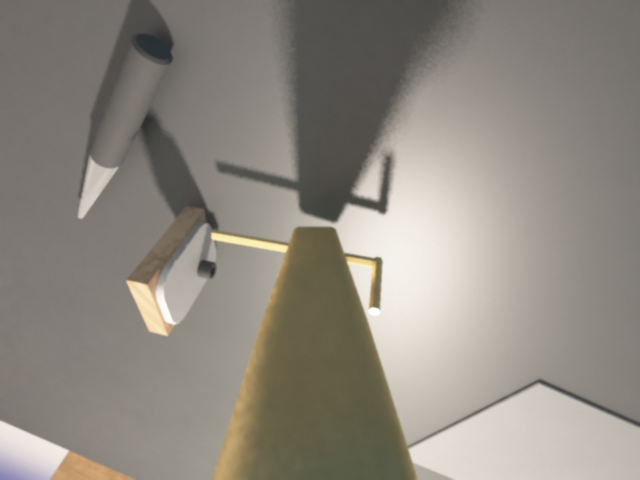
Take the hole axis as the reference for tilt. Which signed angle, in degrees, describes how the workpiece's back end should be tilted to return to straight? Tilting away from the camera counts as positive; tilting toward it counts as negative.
-4.1°
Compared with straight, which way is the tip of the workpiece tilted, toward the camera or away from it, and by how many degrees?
Toward the camera, 4.1°
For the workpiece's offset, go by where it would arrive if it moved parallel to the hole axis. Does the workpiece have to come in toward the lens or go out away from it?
out
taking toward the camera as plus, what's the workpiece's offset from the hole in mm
+21 mm
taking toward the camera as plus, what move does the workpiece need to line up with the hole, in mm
-21 mm
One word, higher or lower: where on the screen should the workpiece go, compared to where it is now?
lower
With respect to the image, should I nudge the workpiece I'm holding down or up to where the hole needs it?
down
